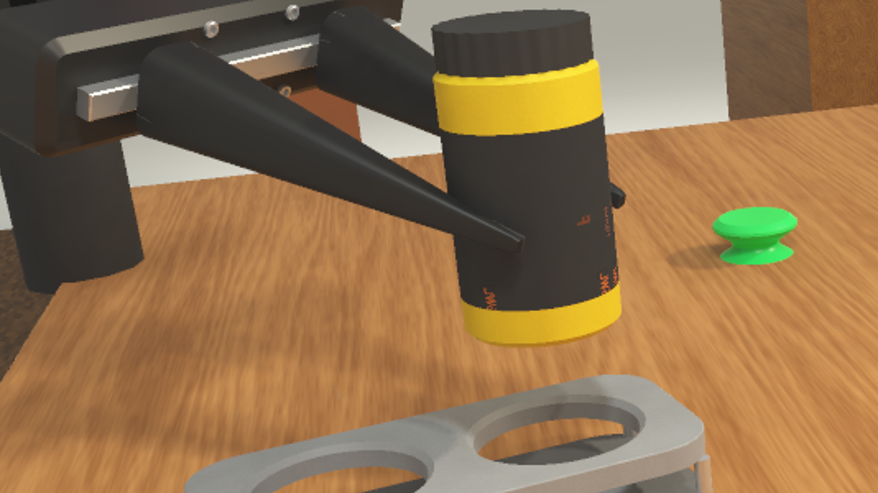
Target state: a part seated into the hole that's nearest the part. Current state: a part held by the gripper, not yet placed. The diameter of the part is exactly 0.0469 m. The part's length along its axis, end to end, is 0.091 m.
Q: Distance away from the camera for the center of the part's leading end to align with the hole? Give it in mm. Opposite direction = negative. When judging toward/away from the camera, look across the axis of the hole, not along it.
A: 1.4
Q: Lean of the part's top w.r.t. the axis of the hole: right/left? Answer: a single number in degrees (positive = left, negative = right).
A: -0.2
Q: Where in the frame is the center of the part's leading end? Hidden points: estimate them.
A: x=544, y=323
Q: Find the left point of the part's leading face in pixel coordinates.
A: x=472, y=331
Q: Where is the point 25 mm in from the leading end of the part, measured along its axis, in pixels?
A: x=535, y=243
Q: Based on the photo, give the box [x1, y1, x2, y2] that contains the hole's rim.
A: [472, 396, 639, 462]
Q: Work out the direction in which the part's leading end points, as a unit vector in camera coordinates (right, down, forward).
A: [0.06, 0.95, 0.31]
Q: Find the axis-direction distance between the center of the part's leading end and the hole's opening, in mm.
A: 34.6
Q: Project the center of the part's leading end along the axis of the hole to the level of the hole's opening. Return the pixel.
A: x=556, y=429
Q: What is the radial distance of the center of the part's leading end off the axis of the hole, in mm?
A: 1.4
